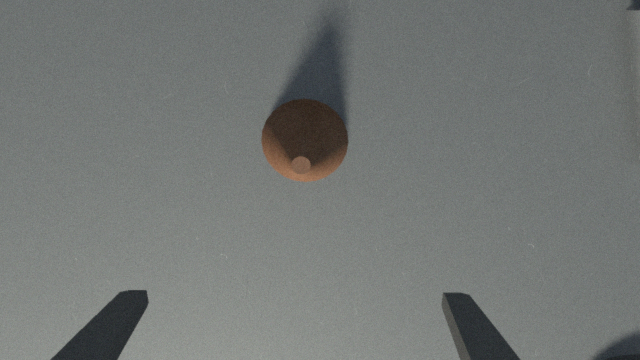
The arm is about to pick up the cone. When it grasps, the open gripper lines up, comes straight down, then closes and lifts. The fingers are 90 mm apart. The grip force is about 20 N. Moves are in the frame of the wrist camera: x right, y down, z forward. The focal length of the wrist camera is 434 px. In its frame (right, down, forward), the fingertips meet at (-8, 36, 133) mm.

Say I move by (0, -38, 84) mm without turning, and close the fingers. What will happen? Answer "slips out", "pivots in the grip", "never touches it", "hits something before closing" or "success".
slips out

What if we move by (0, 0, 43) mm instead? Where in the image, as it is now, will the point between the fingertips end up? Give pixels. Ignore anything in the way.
(300, 268)

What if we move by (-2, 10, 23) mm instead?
(291, 308)
